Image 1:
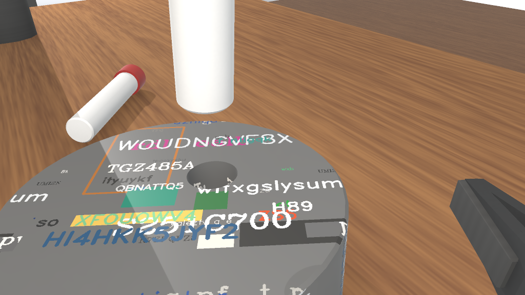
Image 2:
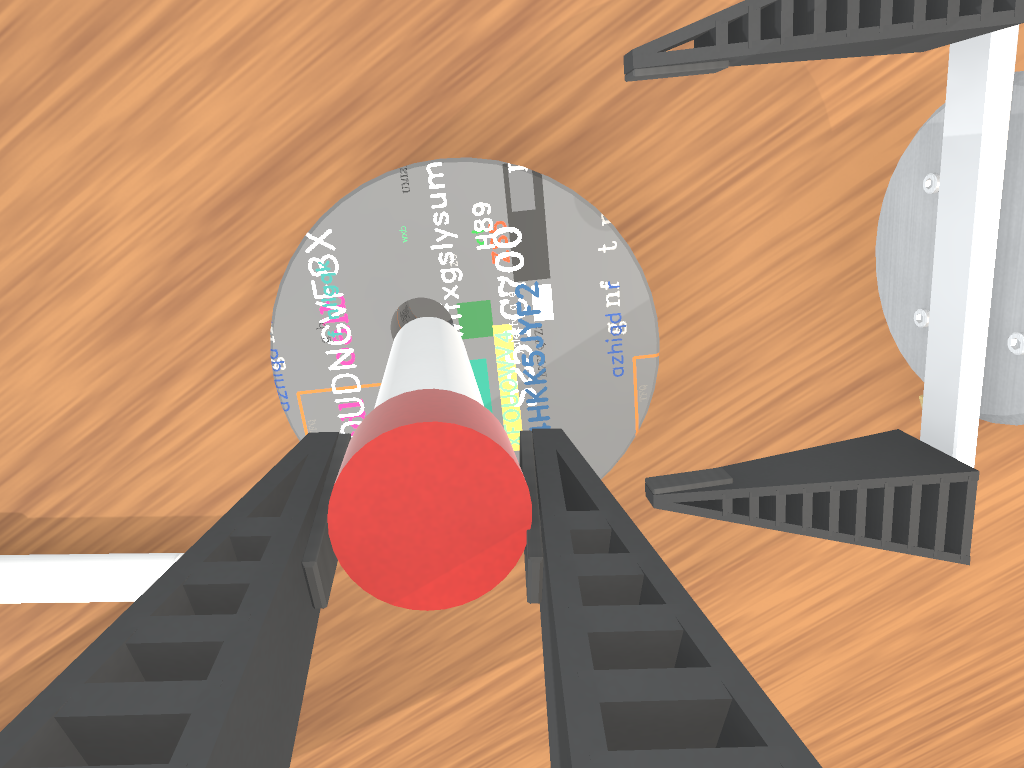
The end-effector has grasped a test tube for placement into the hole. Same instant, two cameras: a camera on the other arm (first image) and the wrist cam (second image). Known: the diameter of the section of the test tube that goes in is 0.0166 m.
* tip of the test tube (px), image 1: (205, 101)
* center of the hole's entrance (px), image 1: (212, 174)
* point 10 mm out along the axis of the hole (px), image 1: (209, 148)
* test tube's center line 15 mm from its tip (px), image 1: (203, 52)
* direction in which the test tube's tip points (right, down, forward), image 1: [-0.05, 0.81, 0.58]
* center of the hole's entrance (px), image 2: (422, 328)
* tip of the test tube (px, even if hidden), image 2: (428, 352)
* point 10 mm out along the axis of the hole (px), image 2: (418, 338)
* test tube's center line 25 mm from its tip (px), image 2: (428, 375)
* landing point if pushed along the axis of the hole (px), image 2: (437, 323)
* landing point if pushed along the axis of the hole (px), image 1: (214, 181)
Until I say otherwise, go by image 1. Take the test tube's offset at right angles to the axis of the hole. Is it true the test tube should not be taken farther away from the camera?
No
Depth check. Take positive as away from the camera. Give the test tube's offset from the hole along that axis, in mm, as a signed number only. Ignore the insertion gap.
-4.5
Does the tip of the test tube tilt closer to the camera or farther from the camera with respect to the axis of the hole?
farther
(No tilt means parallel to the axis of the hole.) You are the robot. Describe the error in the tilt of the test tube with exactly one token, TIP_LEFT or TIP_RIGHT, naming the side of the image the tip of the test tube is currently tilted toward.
TIP_LEFT
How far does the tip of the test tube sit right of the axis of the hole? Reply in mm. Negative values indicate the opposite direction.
+0.5
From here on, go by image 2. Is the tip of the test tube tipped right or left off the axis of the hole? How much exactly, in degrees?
5° left
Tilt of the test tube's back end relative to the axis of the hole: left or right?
right
